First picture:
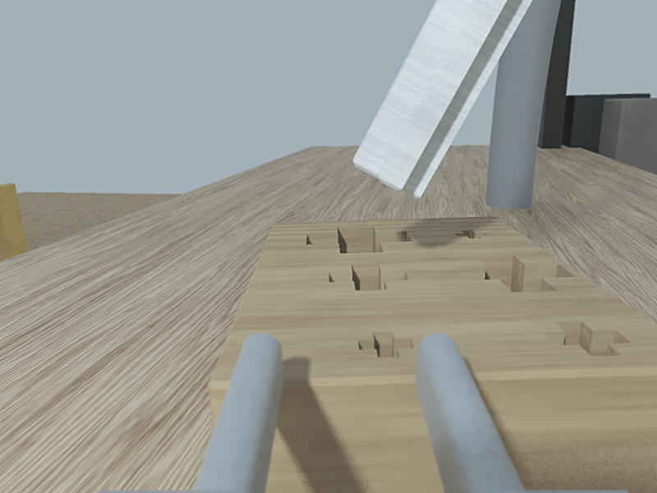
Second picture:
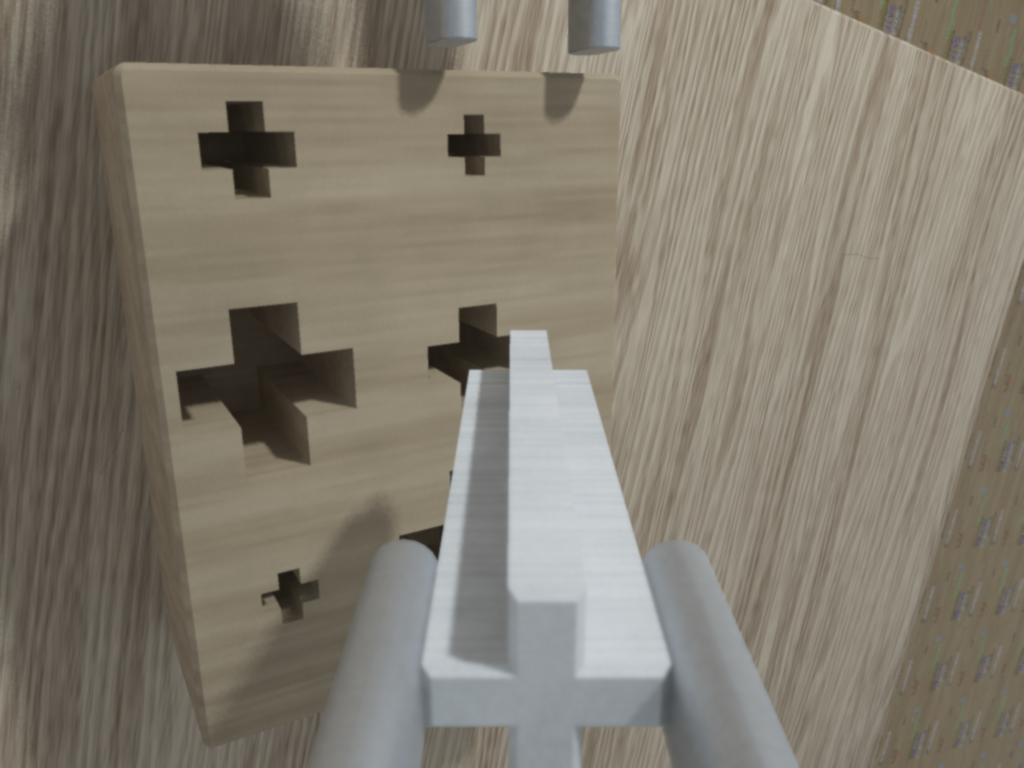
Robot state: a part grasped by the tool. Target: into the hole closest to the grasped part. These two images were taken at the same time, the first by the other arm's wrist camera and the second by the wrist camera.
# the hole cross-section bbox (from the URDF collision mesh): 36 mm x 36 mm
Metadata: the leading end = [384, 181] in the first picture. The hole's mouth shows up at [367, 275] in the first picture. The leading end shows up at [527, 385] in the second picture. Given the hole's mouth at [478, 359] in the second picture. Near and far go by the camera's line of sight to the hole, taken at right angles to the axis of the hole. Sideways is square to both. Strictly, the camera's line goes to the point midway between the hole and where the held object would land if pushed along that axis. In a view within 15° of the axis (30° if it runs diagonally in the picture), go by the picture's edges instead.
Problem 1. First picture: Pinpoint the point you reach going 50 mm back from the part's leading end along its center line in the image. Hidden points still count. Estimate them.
[443, 72]
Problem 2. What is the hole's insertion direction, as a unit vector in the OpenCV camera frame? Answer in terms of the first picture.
[0.02, 0.96, 0.27]
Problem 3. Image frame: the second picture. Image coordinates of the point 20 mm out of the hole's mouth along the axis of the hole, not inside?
[508, 374]
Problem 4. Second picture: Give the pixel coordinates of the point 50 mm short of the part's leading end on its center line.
[531, 454]
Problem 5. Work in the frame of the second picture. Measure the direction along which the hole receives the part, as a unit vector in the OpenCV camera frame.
[-0.48, -0.25, 0.84]
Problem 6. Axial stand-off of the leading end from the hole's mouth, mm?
44.5 mm
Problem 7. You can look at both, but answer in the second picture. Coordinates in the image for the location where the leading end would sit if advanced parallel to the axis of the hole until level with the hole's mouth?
[458, 350]
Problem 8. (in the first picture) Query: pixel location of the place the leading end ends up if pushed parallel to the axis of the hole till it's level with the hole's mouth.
[384, 278]
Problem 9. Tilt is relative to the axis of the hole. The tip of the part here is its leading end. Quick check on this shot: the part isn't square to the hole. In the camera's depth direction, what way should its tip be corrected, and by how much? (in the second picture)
Toward the camera, 25°
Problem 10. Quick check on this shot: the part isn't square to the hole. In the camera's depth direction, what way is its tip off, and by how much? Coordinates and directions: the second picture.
Away from the camera, 25°
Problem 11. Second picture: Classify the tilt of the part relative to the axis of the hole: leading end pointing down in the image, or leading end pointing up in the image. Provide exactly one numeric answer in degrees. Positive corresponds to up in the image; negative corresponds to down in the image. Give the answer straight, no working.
+15
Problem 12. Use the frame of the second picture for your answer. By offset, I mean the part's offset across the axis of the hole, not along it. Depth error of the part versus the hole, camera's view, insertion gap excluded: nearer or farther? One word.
nearer
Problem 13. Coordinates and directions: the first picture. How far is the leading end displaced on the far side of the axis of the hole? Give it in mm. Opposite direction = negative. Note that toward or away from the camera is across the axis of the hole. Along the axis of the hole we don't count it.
-3.4
